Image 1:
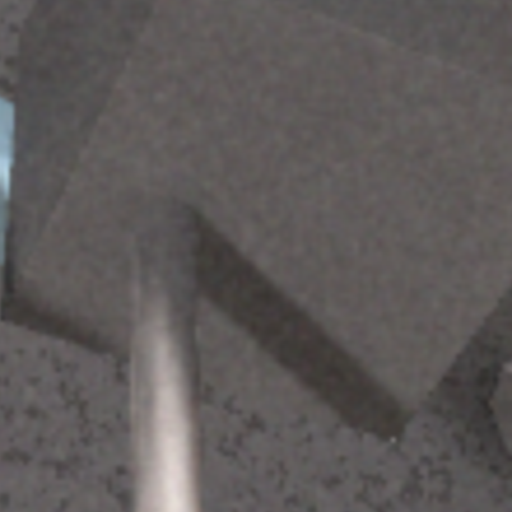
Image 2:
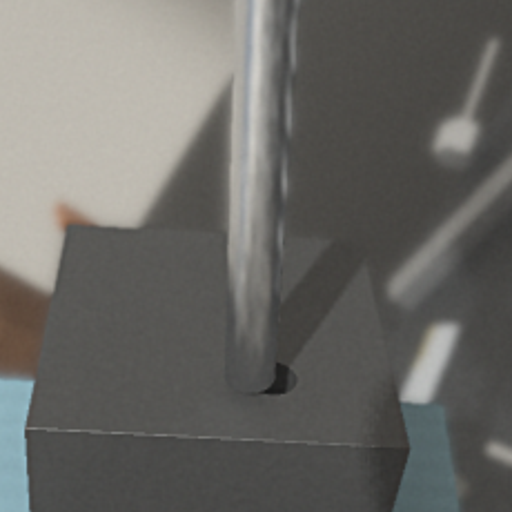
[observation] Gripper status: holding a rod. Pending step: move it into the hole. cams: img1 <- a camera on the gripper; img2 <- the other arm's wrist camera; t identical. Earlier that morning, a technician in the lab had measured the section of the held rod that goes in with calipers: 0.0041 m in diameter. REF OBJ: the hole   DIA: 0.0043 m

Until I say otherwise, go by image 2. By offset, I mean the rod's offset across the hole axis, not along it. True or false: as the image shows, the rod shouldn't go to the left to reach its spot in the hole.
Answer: True

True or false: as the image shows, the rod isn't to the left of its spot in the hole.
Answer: False

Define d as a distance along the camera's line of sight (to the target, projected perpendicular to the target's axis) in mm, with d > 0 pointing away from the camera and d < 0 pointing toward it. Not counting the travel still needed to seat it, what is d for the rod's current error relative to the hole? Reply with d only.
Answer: -1.1

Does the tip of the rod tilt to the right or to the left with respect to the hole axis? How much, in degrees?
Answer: 4° right

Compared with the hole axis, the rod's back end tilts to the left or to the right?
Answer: left

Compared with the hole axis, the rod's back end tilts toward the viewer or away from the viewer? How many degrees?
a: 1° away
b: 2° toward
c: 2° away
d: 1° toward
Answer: b
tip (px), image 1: (164, 227)
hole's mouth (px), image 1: (164, 244)
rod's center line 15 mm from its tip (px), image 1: (165, 385)
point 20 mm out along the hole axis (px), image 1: (164, 476)
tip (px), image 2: (249, 376)
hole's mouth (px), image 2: (271, 377)
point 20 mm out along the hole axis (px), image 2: (304, 156)
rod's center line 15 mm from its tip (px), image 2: (257, 216)
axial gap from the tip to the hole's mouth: 0.8 mm
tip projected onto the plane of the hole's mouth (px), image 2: (248, 383)
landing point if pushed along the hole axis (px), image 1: (164, 219)

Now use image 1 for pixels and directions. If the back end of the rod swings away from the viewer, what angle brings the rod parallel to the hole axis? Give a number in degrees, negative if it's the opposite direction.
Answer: 4

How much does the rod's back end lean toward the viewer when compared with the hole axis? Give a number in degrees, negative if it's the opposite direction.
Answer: 4
